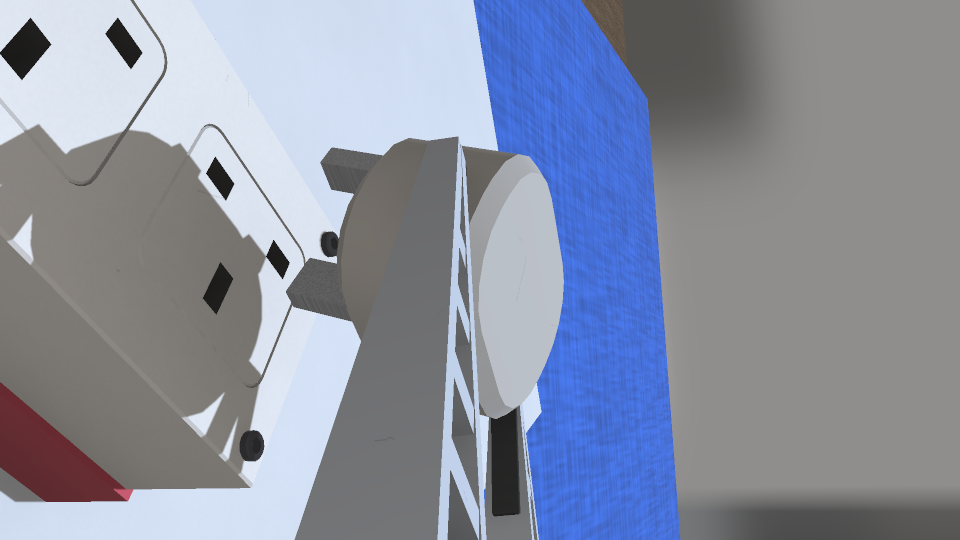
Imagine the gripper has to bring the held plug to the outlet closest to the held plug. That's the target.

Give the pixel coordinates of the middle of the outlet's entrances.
[233, 257]
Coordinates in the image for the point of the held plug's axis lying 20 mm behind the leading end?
[420, 272]
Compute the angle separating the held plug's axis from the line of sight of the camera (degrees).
57
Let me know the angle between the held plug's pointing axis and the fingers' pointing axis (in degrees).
66
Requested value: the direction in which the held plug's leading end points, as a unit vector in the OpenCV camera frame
[-0.90, -0.19, 0.39]
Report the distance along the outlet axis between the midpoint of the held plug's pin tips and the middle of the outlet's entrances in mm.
19 mm
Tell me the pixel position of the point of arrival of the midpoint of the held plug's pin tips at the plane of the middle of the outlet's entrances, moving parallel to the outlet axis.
[231, 261]
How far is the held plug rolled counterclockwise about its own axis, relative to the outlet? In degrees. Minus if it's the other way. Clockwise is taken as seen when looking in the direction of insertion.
-1
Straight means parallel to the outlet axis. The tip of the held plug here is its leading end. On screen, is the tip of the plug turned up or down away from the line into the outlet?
up
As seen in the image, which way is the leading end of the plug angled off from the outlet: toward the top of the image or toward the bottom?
top
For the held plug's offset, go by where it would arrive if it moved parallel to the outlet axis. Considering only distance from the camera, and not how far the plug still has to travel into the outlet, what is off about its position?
It is too close to the camera
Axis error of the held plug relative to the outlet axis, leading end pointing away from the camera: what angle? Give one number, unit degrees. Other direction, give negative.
+4
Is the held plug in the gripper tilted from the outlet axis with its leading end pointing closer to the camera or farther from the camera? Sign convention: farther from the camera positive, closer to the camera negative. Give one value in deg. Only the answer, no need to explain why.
+4
